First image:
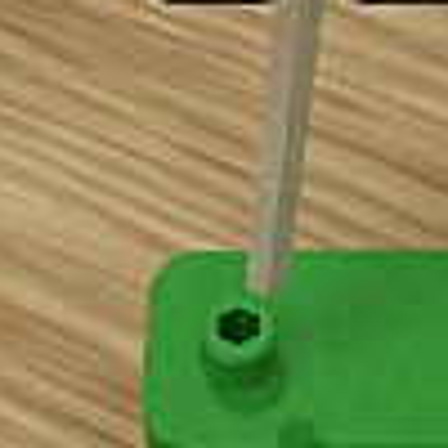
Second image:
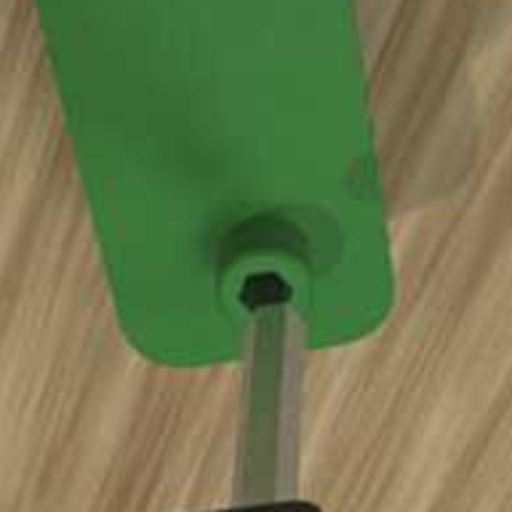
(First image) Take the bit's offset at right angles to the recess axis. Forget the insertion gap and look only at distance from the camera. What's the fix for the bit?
Move it away from the camera.
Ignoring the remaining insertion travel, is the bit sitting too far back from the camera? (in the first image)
No.
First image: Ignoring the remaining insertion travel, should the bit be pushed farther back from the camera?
Yes.
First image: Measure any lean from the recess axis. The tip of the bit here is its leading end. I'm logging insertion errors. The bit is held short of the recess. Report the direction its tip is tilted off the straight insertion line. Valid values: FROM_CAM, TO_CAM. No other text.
TO_CAM
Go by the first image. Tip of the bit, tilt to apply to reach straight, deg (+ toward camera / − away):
-2°
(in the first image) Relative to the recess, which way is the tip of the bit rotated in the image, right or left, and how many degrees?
Left, 5 degrees
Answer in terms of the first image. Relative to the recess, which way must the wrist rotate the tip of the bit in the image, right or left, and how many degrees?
Right, 5 degrees
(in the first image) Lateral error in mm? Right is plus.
3.1 mm
